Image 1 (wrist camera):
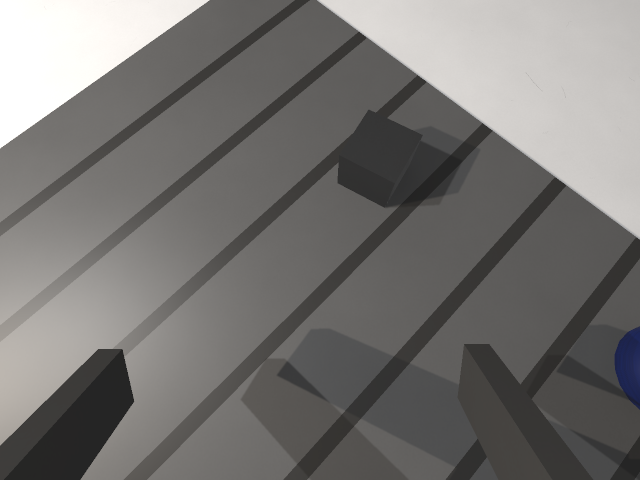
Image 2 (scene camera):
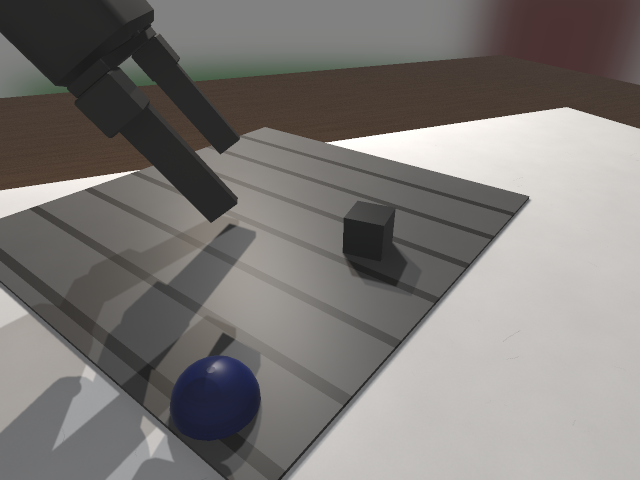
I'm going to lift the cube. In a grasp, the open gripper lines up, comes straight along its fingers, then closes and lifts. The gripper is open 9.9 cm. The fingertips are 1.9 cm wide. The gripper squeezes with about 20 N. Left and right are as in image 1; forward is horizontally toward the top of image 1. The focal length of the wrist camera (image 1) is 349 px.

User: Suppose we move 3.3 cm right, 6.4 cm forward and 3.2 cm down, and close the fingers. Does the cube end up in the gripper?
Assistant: No

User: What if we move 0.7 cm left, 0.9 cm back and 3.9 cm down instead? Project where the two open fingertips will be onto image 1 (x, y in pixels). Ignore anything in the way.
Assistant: [161, 391] and [409, 388]

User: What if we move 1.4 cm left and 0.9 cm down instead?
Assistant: [100, 373] and [406, 369]

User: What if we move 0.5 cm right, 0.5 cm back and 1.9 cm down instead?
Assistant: [170, 385] and [455, 381]

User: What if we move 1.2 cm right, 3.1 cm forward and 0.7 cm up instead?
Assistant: [171, 269] and [496, 264]
